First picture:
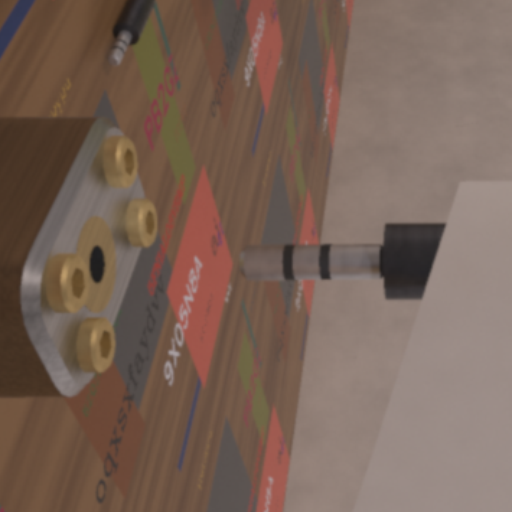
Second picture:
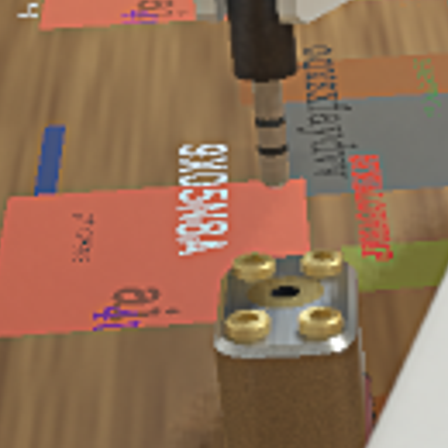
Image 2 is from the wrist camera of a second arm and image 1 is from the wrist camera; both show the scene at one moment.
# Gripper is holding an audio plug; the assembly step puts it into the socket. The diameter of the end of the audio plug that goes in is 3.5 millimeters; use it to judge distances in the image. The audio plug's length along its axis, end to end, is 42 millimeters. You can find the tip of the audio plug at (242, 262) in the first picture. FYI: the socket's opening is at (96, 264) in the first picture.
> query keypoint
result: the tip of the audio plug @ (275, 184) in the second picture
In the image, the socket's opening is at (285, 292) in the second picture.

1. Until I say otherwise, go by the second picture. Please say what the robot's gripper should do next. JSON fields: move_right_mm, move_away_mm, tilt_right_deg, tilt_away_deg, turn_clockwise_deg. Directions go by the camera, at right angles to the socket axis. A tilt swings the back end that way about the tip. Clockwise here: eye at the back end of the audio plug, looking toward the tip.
{"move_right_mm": 0.0, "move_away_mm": 0.1, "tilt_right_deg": 0, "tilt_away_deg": 0, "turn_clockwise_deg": 0}
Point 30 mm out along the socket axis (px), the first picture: (405, 261)
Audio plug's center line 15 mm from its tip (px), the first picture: (396, 261)
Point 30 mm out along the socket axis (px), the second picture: (264, 55)
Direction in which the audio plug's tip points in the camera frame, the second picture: [0.02, 0.86, 0.51]
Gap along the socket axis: 1.41 cm
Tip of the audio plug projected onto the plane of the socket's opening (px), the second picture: (285, 292)
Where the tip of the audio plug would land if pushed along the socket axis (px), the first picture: (97, 264)

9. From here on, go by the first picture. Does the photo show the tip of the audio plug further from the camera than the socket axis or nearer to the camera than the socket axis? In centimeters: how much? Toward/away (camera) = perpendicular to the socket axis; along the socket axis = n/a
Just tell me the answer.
Further, 0.01 cm
